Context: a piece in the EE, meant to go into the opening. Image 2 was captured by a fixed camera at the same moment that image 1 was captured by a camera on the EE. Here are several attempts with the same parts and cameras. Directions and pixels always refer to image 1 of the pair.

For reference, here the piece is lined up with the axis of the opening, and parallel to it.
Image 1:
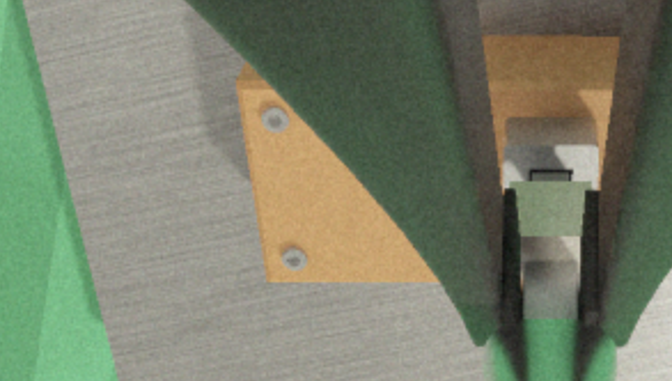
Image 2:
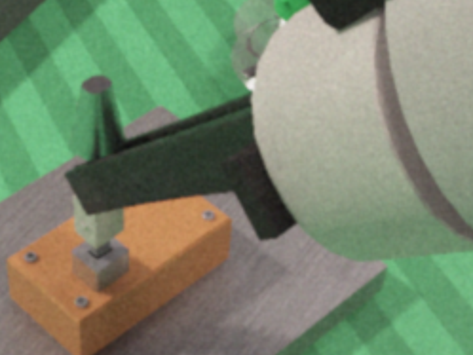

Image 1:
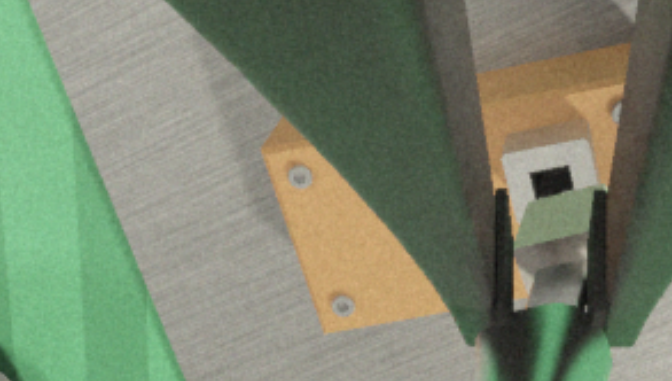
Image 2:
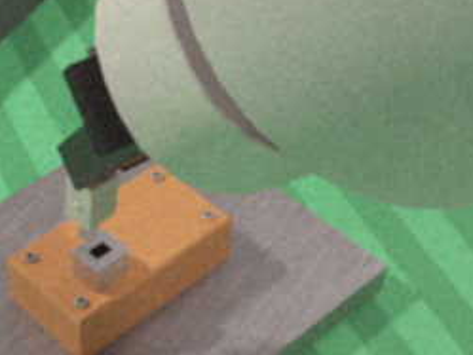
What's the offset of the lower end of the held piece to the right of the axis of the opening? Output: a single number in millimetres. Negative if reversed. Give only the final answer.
4.7
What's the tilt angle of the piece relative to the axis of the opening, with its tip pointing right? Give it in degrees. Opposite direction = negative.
5.7
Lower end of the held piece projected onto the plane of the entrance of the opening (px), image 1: (582,171)
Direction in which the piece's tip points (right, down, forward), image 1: [0.13, -0.49, 0.86]
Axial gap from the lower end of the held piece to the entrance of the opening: 10.7 mm
